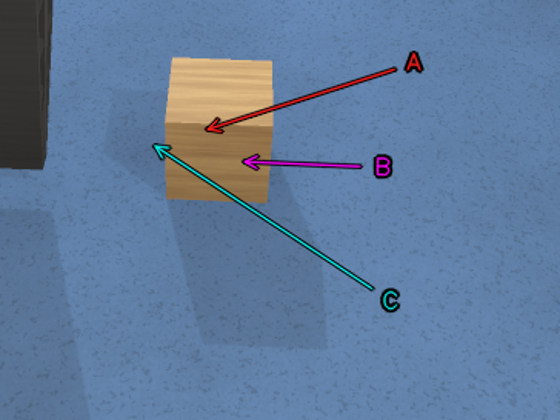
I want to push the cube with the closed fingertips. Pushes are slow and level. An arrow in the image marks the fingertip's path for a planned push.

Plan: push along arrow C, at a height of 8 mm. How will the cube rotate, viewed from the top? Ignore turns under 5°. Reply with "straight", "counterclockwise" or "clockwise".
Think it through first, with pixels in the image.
The push goes from (372, 288) to (155, 146).
In the image, it goes mostly left.
The center of mass is at (219, 129). Projected to the push's height, it's at (218, 139).
The push's line passes below the center of mass.
Pushing left, below the center of mass, turns it clockwise.
Answer: clockwise
